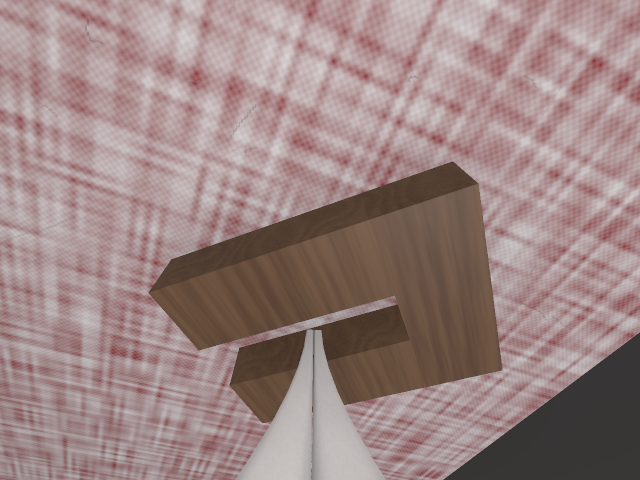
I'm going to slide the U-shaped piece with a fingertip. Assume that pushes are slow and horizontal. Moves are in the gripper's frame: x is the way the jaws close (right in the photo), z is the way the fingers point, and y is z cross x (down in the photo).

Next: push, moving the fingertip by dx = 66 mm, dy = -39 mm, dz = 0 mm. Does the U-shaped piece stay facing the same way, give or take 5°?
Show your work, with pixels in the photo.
The push goes from (313, 336) to (537, 249).
In the photo, it goes mostly right.
The center of mass is at (349, 313). Projected to the push's height, it's at (350, 322).
The push's line passes through the center of mass.
Pushing right, through the center of mass, slides it with almost no turn.
Answer: Yes.
